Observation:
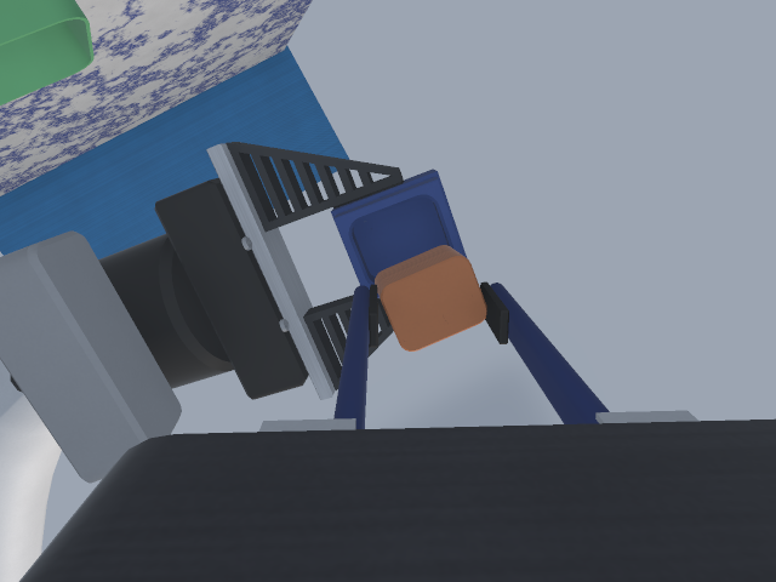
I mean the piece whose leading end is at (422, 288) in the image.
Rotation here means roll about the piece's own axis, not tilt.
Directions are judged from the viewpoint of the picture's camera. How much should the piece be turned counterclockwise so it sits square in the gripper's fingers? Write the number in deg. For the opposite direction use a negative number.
-21
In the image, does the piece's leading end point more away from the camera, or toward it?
away
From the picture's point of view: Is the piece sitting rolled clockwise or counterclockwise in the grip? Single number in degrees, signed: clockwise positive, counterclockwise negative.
-21
